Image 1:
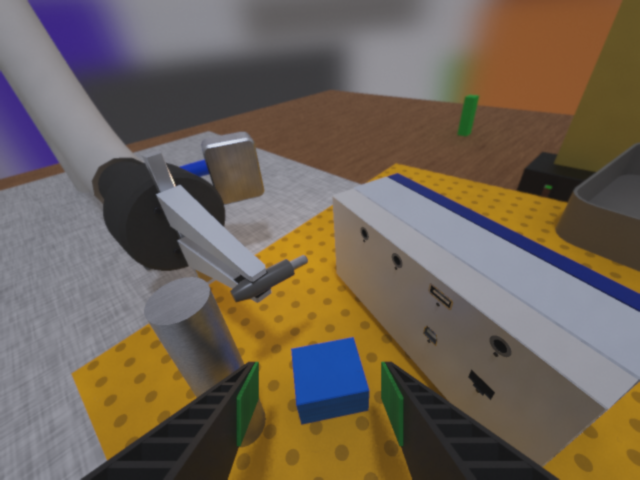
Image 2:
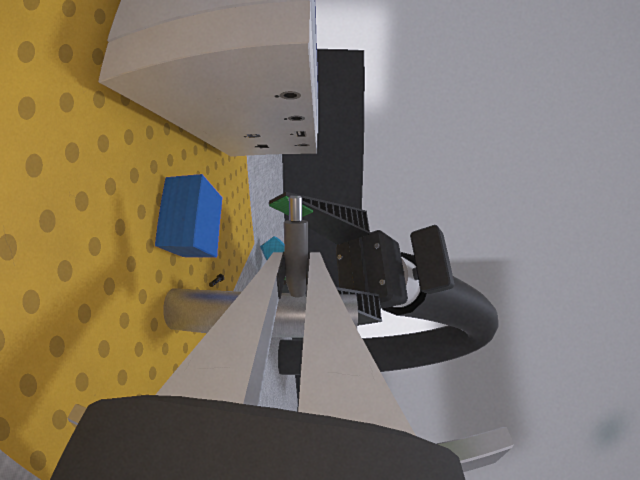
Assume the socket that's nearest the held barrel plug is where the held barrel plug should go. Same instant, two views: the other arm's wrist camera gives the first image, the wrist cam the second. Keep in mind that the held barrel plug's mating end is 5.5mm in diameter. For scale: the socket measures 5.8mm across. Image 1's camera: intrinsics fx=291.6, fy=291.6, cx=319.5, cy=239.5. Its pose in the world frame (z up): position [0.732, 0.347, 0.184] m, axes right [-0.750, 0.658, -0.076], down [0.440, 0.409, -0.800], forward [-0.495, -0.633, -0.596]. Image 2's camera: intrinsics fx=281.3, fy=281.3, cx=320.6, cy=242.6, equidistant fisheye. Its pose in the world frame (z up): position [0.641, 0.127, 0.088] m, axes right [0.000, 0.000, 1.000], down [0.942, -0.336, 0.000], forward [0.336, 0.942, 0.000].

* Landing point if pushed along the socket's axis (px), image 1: (368, 233)
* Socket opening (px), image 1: (364, 233)
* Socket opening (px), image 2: (290, 95)

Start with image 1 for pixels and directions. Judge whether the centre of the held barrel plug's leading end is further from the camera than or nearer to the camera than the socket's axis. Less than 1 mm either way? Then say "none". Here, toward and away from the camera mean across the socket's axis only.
Nearer

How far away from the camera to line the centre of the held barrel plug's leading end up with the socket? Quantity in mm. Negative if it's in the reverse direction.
4.5
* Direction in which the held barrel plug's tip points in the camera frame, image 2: [0.00, -0.97, -0.25]
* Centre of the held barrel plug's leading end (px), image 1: (306, 258)
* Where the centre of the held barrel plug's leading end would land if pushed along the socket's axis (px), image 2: (296, 98)
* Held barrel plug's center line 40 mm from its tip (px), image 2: (297, 285)
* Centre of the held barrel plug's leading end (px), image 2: (295, 195)
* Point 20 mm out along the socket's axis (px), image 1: (337, 244)

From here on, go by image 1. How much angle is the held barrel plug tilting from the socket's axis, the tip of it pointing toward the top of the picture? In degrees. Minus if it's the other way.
5.3
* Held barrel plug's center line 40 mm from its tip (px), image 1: (241, 292)

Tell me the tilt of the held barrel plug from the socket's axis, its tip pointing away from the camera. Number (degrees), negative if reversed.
6.1

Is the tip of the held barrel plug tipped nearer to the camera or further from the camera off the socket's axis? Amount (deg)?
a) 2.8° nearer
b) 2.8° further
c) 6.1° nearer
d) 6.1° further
d

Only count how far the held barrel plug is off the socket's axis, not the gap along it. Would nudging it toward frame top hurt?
No

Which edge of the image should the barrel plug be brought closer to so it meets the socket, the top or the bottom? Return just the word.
top

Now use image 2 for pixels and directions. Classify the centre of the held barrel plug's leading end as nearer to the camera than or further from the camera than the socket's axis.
Further
